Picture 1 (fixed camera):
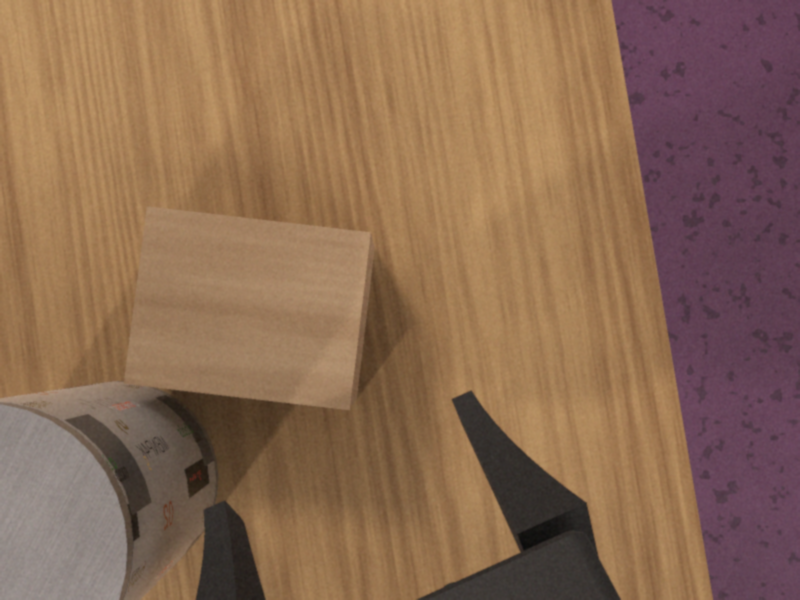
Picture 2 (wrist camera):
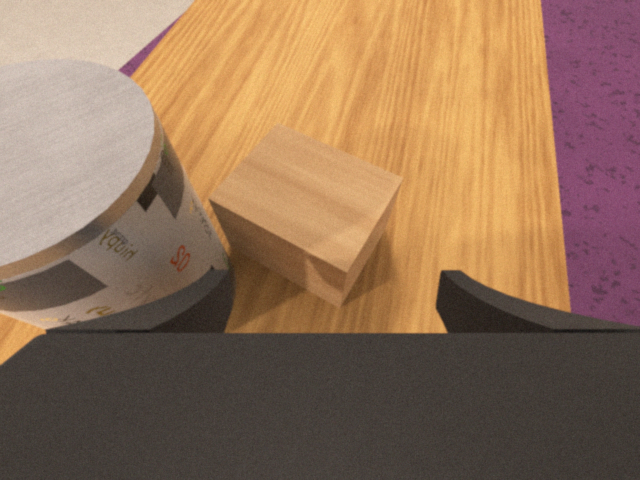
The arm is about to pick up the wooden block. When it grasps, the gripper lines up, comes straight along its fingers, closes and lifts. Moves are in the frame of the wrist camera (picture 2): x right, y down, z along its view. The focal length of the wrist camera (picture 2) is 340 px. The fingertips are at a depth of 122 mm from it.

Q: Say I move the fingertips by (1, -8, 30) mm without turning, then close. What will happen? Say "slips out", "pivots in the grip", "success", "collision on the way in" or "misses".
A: slips out

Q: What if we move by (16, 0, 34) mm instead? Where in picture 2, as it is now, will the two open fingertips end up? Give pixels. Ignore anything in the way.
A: (285, 277) and (446, 278)

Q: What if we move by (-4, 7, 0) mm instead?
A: (218, 308) and (425, 308)

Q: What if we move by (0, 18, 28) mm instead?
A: (247, 320) and (415, 320)

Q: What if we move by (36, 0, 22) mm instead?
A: (330, 281) and (505, 281)
